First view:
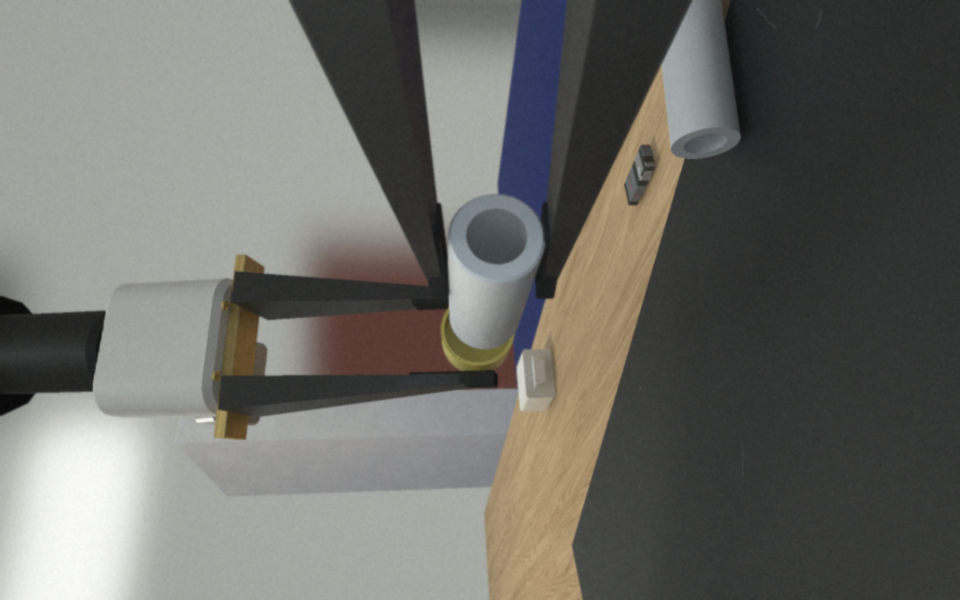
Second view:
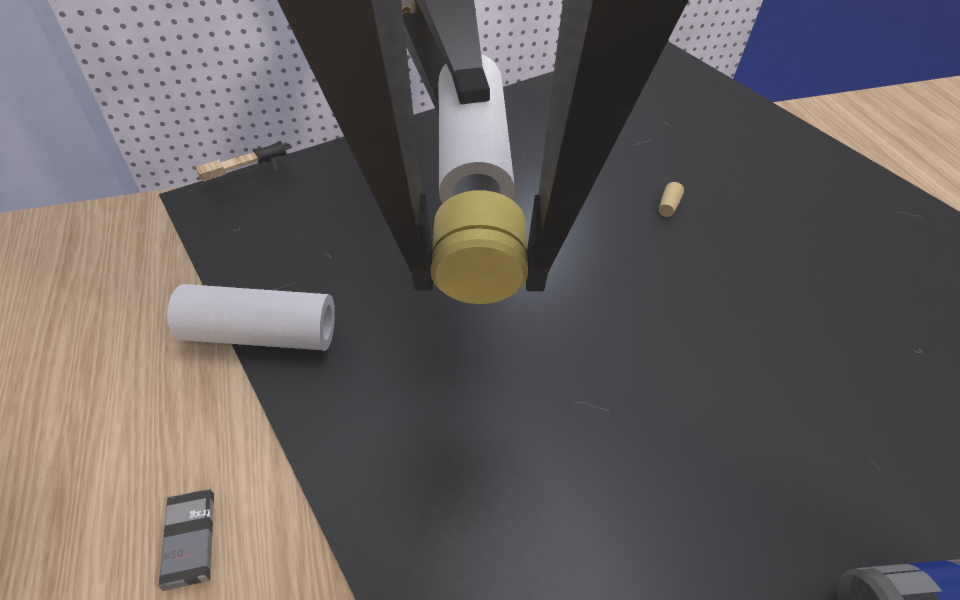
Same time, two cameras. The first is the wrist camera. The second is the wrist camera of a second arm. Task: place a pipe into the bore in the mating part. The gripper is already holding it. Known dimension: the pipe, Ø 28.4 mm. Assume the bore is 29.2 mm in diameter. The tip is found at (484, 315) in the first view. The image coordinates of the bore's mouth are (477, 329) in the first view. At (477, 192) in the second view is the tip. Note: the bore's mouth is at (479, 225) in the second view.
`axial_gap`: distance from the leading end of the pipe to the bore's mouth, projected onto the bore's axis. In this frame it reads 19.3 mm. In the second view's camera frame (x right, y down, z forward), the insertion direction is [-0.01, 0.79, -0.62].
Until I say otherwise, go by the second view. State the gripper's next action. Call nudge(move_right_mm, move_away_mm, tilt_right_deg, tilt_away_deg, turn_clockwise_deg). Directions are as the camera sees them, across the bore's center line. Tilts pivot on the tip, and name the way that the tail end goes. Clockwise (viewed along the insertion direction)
nudge(1.2, -2.1, 3, 0, 0)
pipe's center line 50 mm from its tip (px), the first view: (491, 268)
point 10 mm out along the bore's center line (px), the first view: (478, 323)
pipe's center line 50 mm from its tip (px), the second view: (472, 113)
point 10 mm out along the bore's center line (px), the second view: (480, 205)
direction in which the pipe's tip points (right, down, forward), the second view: [0.04, 0.78, -0.62]
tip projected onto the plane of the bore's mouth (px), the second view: (476, 229)
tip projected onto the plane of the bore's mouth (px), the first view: (482, 326)

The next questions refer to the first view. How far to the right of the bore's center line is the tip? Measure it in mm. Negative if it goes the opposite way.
+2.1

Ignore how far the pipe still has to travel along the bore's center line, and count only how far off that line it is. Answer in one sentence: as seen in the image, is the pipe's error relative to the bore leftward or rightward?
Its error is rightward.

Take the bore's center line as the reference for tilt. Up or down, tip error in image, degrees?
Down 2.9°

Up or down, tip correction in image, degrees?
Up 2.9°
